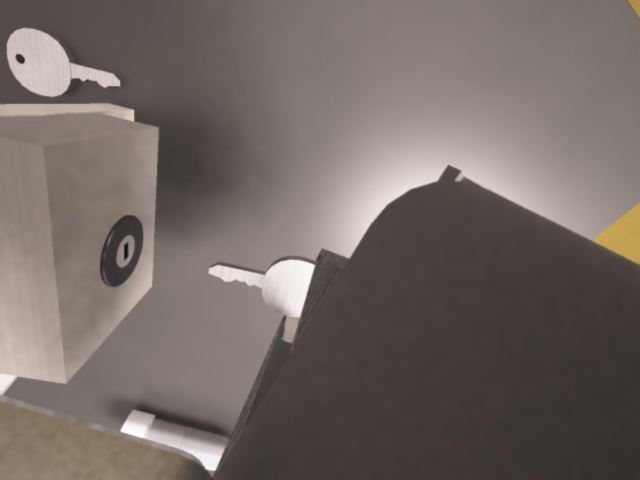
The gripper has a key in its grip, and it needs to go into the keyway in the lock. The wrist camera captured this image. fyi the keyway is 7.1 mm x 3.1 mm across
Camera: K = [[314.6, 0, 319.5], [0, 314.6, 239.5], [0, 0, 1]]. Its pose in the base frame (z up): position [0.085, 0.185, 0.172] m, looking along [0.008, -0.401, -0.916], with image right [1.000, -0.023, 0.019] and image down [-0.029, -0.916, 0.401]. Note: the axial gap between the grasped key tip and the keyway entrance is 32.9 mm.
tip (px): (209, 269)
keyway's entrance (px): (125, 251)
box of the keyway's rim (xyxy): [123, 241, 128, 261]
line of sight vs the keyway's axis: 66°
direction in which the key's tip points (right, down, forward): [-0.97, -0.22, -0.12]
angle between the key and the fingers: 91°
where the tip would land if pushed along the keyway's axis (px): (121, 251)
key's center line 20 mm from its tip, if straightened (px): (260, 279)
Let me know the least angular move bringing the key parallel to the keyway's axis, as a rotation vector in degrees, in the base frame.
[0, 0, 1]
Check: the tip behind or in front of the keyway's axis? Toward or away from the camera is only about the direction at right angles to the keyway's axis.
in front
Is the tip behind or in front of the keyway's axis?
in front
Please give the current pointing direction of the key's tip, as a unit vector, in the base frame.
[-0.96, 0.28, 0.00]
